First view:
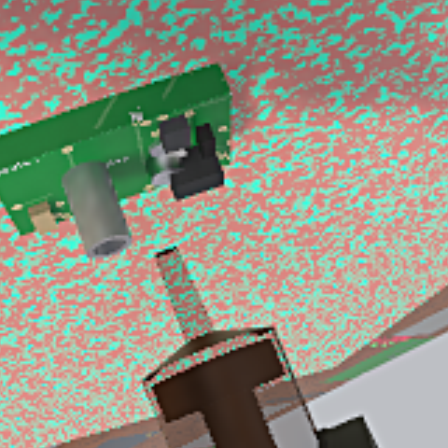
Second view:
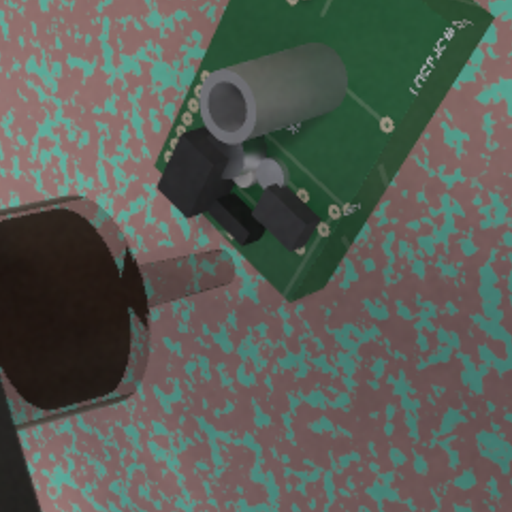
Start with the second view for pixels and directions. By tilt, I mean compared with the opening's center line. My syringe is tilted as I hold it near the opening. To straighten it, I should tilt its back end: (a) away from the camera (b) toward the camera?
b
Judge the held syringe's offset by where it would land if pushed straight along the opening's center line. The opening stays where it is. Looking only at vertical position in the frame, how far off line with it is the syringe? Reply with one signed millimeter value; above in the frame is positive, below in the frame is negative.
-17 mm
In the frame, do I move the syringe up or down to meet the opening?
up
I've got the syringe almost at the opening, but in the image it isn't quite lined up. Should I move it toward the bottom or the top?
top
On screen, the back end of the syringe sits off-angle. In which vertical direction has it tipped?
Up
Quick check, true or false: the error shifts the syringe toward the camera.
True
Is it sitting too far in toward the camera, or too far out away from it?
Too far in toward the camera
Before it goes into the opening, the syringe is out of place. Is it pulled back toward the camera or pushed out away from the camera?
Pulled back
